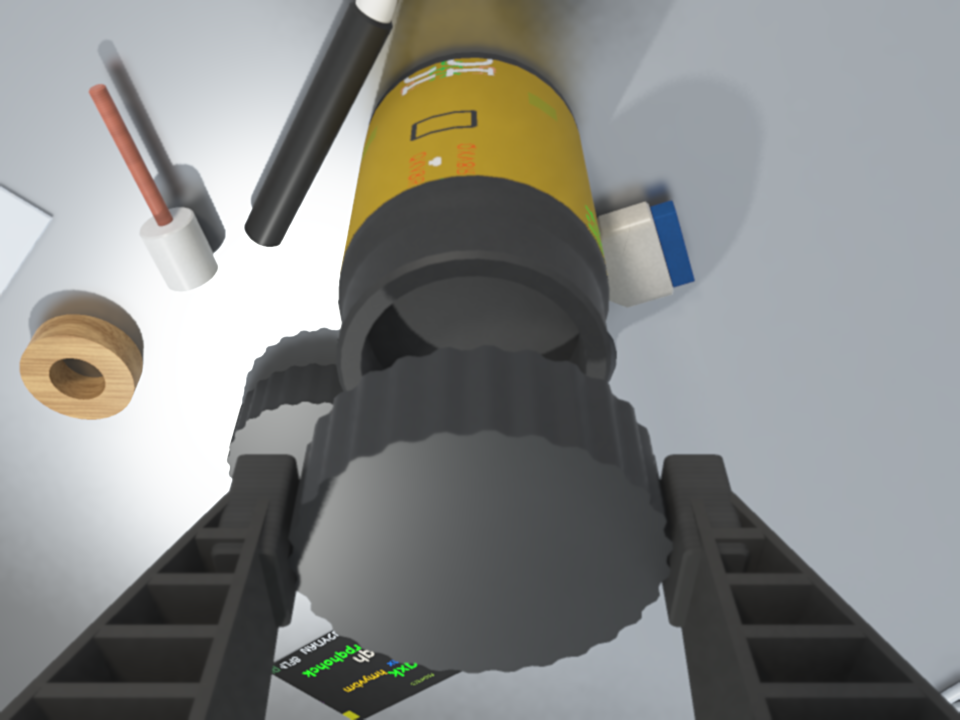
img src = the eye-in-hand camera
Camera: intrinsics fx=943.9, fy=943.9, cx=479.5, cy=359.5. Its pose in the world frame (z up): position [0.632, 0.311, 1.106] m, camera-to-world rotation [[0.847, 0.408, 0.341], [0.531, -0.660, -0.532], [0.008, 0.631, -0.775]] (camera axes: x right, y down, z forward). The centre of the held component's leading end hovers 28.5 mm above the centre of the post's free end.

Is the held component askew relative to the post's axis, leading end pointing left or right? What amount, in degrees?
0 degrees
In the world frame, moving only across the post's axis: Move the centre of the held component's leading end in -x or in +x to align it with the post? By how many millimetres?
0.7 mm -x
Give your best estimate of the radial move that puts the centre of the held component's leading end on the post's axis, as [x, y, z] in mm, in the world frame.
[-0.7, -0.6, 0.0]
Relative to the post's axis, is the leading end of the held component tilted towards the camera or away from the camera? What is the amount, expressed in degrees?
1 degree towards
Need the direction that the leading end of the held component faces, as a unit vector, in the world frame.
[0.00, 0.02, -1.00]
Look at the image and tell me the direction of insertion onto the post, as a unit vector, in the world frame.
[0.00, 0.00, -1.00]
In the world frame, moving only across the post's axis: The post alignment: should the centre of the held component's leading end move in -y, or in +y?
-y
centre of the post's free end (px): [473, 370]
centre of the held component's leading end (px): [480, 480]
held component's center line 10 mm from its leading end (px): [480, 528]
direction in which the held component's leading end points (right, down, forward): [0.00, -0.64, 0.77]
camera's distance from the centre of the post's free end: 17.7 cm
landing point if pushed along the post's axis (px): [478, 369]
